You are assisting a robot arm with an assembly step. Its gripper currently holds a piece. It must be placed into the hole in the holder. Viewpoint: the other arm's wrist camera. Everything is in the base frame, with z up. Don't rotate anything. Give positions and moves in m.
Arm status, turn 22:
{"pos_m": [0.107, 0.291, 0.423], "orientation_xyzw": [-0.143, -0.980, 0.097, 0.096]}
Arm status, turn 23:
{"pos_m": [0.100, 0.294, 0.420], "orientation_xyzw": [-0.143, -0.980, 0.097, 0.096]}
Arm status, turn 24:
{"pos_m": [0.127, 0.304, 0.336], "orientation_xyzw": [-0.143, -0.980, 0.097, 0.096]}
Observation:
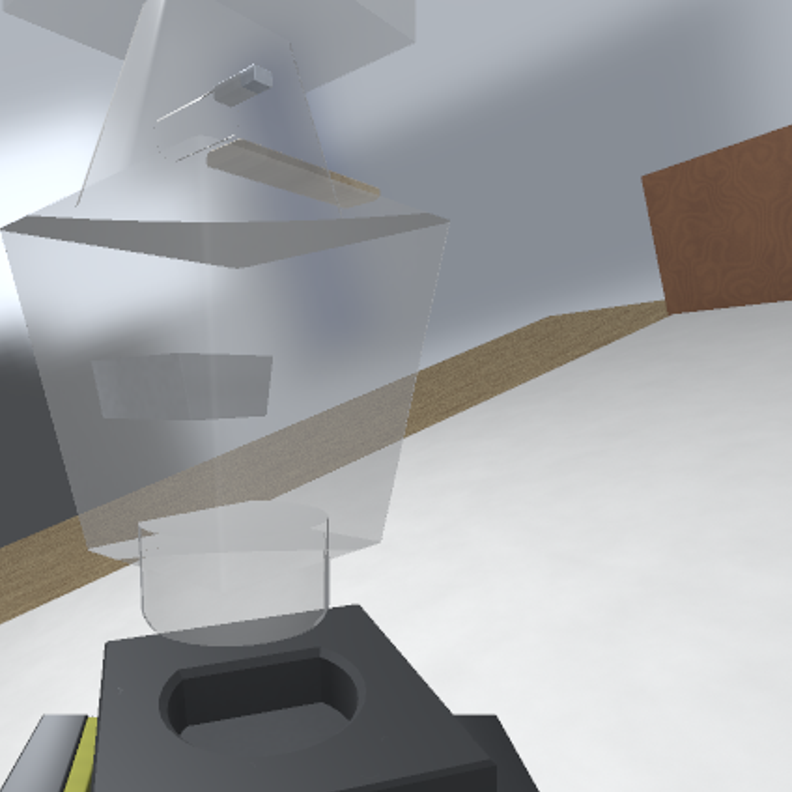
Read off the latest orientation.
[-0.143, -0.980, 0.097, 0.096]
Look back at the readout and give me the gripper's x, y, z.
[0.127, 0.304, 0.336]
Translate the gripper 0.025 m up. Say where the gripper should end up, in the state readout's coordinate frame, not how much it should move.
[0.127, 0.304, 0.361]
